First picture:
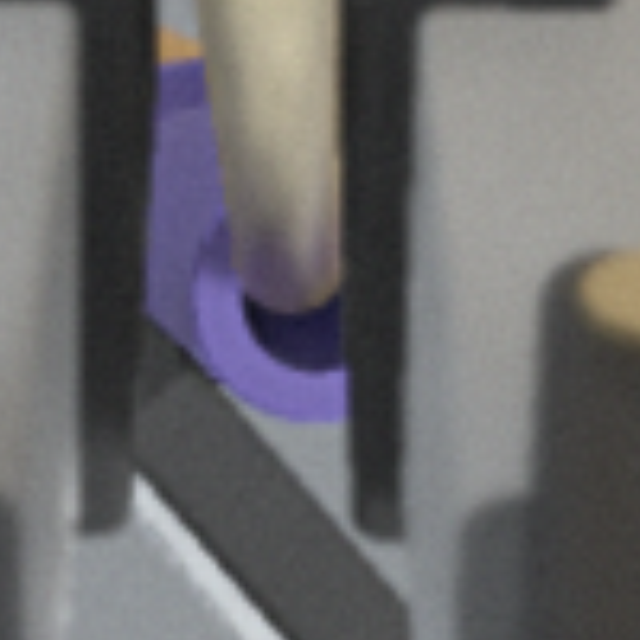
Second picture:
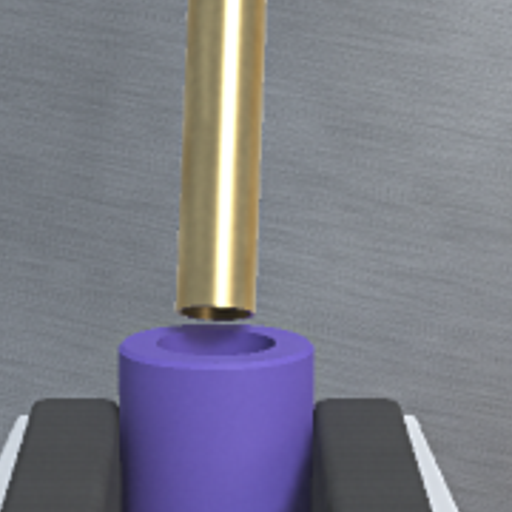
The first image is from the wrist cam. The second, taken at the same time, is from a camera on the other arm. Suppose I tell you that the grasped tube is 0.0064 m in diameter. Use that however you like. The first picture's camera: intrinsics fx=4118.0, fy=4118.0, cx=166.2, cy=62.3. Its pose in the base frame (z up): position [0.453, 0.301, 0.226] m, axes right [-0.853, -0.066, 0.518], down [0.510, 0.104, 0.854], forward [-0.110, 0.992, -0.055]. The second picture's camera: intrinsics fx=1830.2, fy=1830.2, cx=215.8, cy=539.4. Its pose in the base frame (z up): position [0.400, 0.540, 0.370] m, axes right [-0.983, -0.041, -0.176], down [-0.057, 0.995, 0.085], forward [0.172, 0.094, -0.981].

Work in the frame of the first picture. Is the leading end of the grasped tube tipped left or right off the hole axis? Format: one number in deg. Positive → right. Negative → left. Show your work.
Leading end at (289, 257)
50 mm back along its center line: (274, 65)
If it were straight, that would be at (523, 412)
The difference has a component of 231.4 px left
At about 21.5 px/mm, that's 231.4 / 21.5 = 10.8 mm
Its back end leans asin(10.8 / 50) = 12° that way, so its leading end points right
Answer: 12

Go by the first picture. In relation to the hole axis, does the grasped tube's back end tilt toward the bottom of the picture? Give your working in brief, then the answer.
Leading end at (289, 257)
50 mm back along its center line: (274, 65)
If it were straight, that would be at (523, 412)
The difference has a component of 341.7 px toward the top of the picture
At about 21.9 px/mm, that's 341.7 / 21.9 = 15.6 mm
Its back end leans asin(15.6 / 50) = 18° that way, so its leading end points toward the bottom of the picture
Answer: No

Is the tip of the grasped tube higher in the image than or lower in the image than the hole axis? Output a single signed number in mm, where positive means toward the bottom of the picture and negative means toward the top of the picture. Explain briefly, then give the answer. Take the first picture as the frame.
Leading end at (289, 257), hole at (319, 293)
Gap along the axis ≈ 1.7 mm
Pushed straight in, it lands at (283, 253)
Its miss has a component of 40.9 px toward the top of the picture
Scale that way ≈ 17.2 px/mm
Offset = 40.9 / 17.2 = 2.4 mm
Answer: -2.4
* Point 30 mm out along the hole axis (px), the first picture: (449, 381)
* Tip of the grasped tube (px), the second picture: (215, 313)
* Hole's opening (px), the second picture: (216, 342)
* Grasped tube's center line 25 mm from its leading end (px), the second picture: (226, 5)
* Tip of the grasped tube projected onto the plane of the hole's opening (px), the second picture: (215, 333)

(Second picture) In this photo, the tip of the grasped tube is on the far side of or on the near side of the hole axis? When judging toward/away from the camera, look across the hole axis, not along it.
Far side

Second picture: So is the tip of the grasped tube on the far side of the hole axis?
Yes
